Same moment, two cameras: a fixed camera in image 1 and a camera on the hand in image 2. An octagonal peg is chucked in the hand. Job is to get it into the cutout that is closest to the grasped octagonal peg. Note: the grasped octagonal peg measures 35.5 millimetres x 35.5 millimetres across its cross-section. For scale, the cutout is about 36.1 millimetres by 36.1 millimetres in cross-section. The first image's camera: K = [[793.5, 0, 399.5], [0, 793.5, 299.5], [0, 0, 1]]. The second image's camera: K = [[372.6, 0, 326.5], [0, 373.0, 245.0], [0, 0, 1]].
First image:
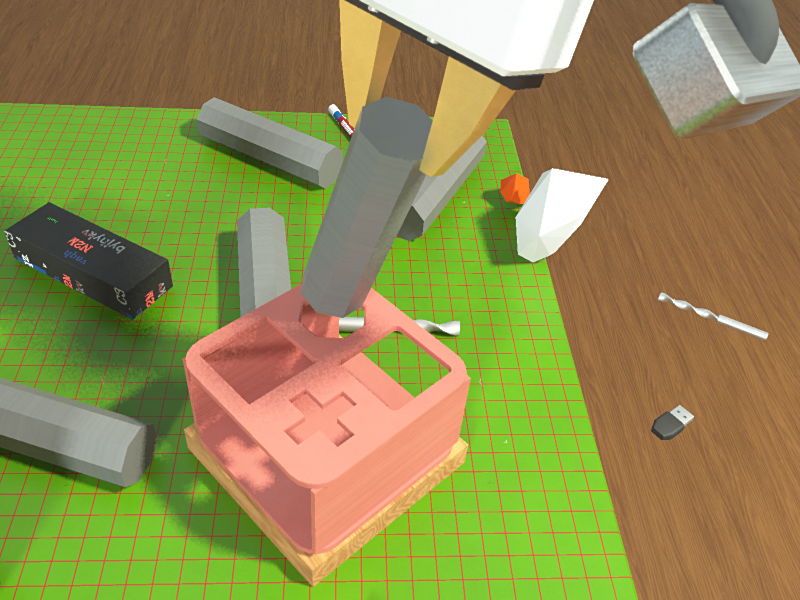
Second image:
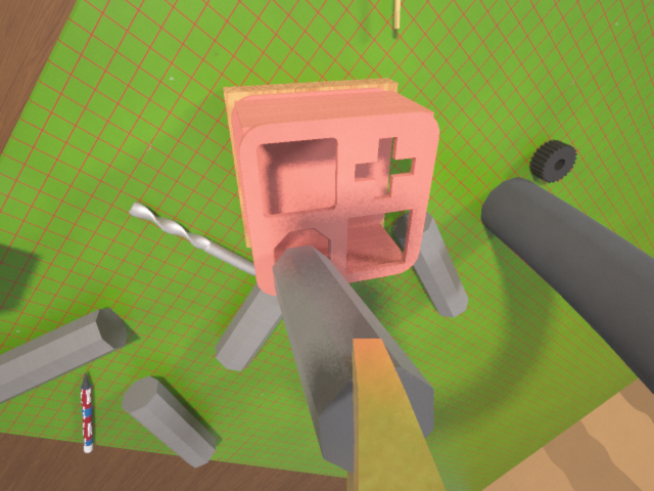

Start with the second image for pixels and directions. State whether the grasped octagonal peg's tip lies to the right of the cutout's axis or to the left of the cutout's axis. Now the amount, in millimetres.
left, 4.9 mm

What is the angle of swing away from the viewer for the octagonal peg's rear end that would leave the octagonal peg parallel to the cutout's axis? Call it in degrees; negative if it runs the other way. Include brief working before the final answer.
Tip at x=301, y=273
50 mm back along its center line: x=319, y=307
If it were straight, that would be at x=322, y=332
The difference has a component of 20.7 px toward the viewer
At about 1.35 px/mm, that's 20.7 / 1.35 = 15.3 mm
Its rear end leans asin(15.3 / 50) = 18° that way, so its tip points away from the viewer
Answer: 18

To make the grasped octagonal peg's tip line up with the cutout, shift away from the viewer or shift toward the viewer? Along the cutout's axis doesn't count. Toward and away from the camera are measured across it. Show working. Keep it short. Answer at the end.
The second image: tip at x=301, y=273, cutout at x=302, y=254
The first image: tip at x=333, y=289, cutout at x=332, y=313
Let g be the gap along the axis, d the offset away from the second image's camera, and s the offset to the right in the second image
s ≈ -4.9 mm
In the second image it looks 10.8 mm out along the axis: 0.6 g + 0.8 d + 0.01 s = 10.8
In the first image it looks -0.1 mm across the axis (right is positive): -0.82 d - 0.58 s = -0.1
Solving: g = 13.3 mm, d = 3.6 mm
Answer: toward
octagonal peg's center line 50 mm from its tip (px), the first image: x=354, y=237
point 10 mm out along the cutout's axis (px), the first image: x=333, y=301
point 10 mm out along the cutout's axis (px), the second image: x=306, y=263
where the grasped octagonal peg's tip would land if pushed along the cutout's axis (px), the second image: x=297, y=261
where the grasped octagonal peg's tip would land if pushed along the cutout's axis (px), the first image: x=332, y=305
